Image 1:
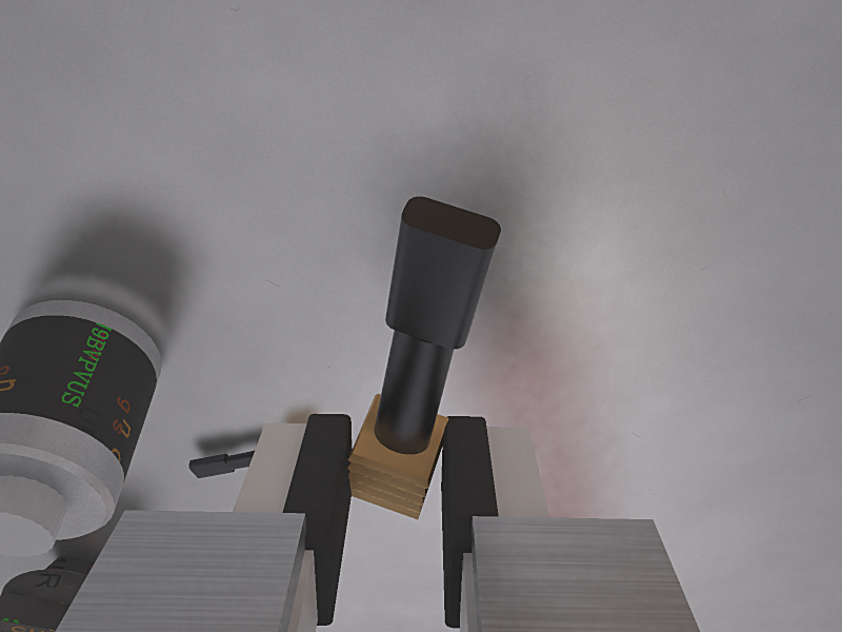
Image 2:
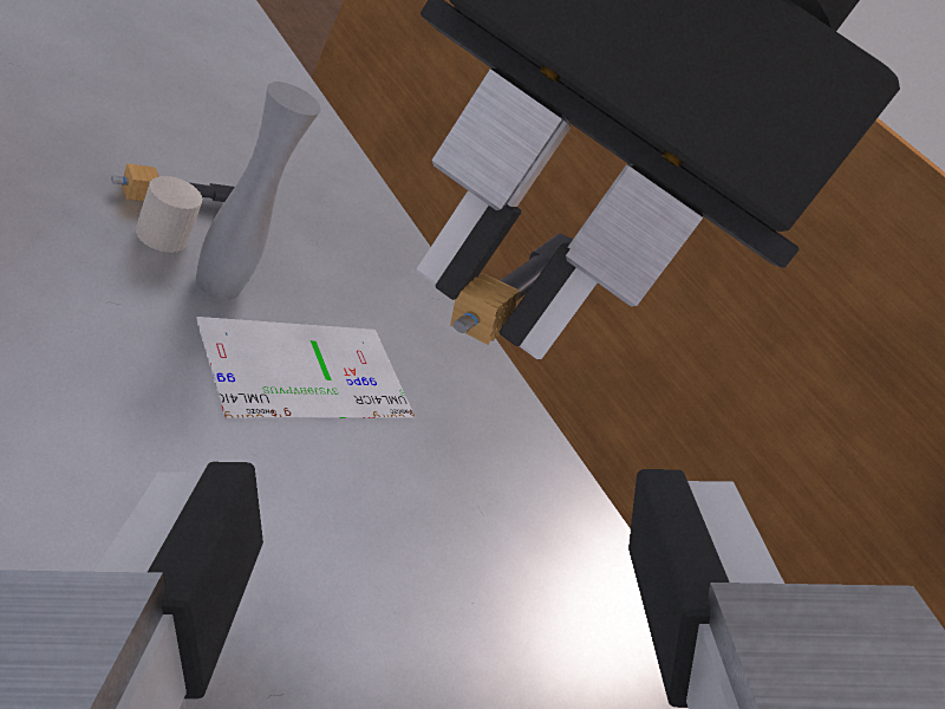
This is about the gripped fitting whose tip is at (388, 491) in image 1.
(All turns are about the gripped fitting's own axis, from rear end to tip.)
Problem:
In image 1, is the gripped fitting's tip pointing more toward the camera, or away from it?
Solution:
Away
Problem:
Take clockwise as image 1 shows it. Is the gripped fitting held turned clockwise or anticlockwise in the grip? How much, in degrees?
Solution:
17 degrees clockwise
